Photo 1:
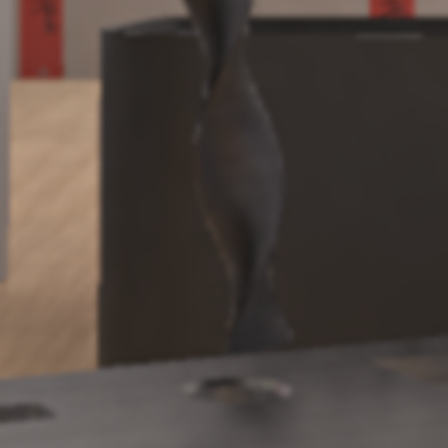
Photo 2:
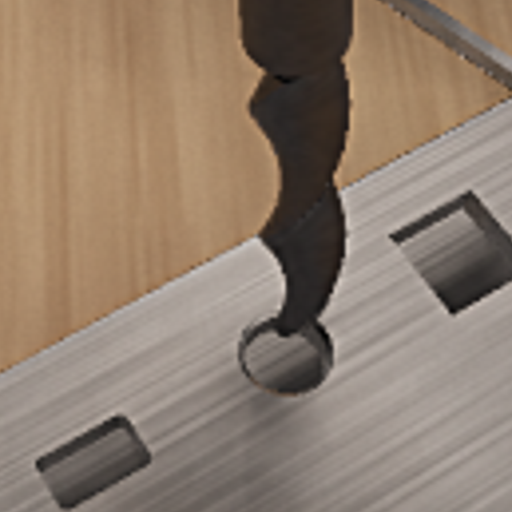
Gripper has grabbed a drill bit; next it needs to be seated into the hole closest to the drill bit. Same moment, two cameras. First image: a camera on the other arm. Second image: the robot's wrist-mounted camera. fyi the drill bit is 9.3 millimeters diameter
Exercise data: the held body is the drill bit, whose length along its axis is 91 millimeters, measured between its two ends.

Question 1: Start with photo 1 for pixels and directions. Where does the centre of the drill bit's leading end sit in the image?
[258, 347]
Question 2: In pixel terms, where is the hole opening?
[236, 390]
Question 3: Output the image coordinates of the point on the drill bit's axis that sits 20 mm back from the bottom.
[236, 153]
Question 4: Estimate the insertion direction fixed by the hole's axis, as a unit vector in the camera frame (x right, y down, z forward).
[-0.01, 1.00, -0.06]
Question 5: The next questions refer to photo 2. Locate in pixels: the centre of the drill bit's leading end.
[304, 308]
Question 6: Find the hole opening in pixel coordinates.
[285, 351]
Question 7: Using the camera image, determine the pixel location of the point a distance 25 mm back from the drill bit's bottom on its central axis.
[301, 195]
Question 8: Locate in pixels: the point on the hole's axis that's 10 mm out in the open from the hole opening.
[294, 314]
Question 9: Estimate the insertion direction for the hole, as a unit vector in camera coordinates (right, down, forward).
[-0.01, 0.48, 0.87]
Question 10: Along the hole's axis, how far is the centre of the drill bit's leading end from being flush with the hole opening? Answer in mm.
3.4 mm
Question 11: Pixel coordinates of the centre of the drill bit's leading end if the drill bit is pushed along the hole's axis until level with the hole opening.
[300, 320]
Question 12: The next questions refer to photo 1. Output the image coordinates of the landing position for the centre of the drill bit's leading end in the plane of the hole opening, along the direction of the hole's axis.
[258, 381]
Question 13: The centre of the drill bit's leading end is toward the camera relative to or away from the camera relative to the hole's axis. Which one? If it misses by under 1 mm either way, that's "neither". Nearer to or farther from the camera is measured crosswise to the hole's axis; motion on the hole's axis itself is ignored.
Away
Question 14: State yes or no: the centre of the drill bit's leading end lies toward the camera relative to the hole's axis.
No
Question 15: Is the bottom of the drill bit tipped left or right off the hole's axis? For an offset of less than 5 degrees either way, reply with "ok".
Right
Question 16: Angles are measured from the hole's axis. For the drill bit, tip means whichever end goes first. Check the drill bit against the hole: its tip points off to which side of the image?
Right
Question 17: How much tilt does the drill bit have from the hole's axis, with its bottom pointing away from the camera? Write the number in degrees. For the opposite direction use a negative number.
-2
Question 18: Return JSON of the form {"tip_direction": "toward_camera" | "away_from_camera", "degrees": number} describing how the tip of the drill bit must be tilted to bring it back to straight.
{"tip_direction": "away_from_camera", "degrees": 2}
